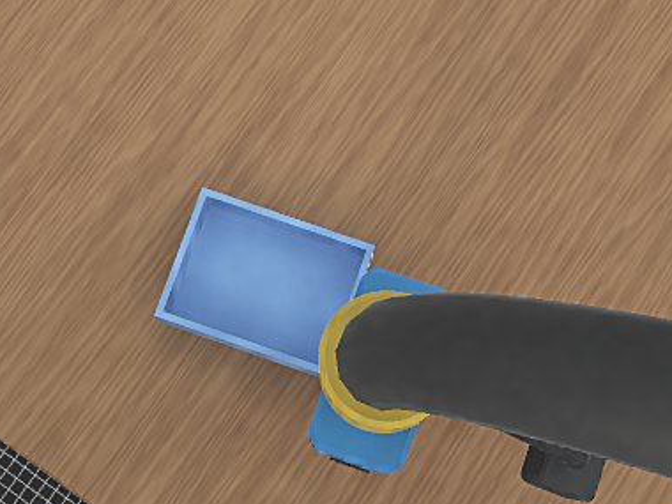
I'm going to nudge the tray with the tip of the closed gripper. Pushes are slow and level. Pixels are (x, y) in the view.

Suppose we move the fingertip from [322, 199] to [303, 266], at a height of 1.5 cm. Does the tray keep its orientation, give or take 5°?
No
